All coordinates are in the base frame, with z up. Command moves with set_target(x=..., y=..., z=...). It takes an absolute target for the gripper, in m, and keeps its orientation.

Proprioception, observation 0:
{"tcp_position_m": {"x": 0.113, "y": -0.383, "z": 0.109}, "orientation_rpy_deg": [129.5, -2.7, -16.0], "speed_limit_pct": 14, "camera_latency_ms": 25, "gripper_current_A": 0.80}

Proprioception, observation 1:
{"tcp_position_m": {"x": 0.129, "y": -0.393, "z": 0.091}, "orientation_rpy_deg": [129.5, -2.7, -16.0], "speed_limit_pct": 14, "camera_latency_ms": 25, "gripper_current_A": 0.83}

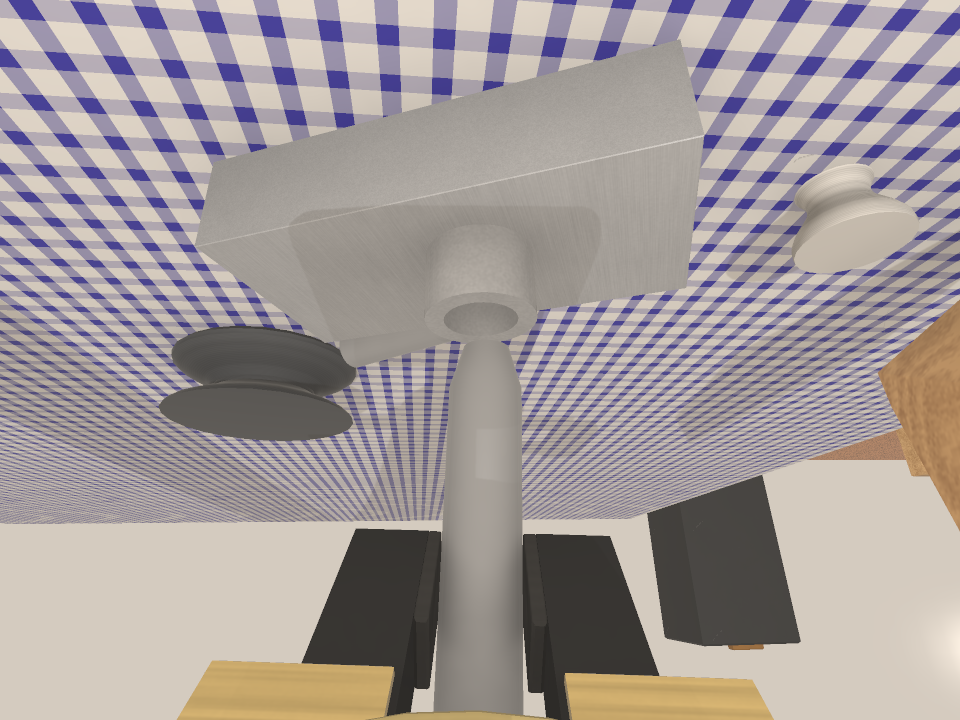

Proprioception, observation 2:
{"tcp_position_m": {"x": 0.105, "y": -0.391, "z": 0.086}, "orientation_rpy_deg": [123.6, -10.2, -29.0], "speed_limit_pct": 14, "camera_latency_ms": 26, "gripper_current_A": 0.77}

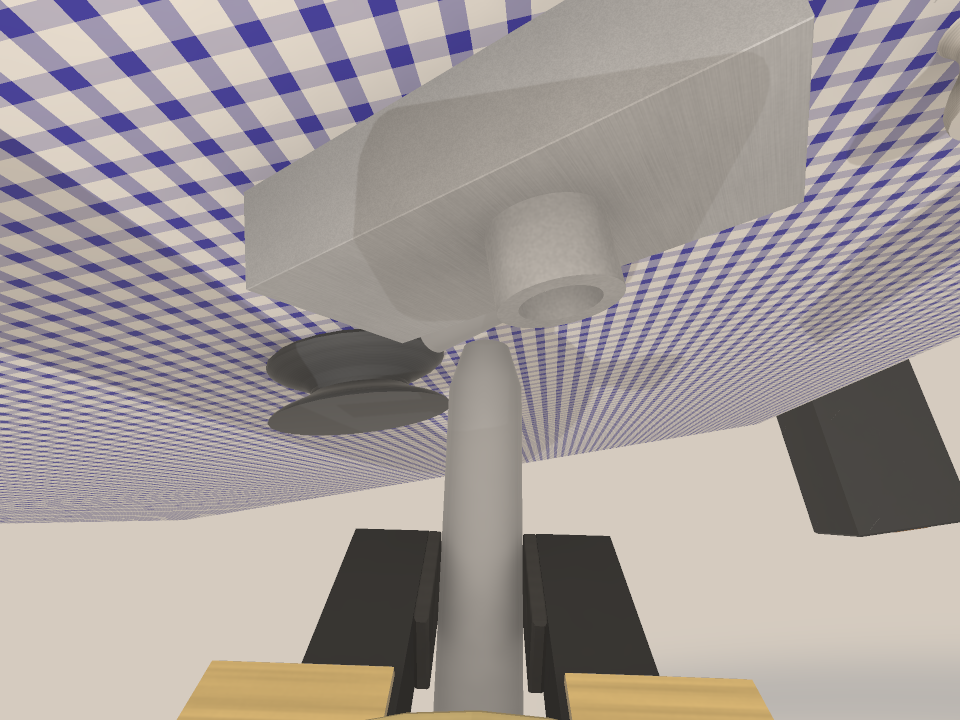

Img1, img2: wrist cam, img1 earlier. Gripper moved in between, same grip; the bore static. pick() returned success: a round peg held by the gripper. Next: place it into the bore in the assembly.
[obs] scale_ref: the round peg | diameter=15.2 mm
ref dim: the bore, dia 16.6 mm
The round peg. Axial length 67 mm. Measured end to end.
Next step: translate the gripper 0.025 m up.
set_target(x=0.105, y=-0.391, z=0.111)
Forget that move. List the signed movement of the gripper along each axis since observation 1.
{"x": -0.024, "y": 0.002, "z": -0.005}
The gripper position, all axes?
{"x": 0.105, "y": -0.391, "z": 0.086}
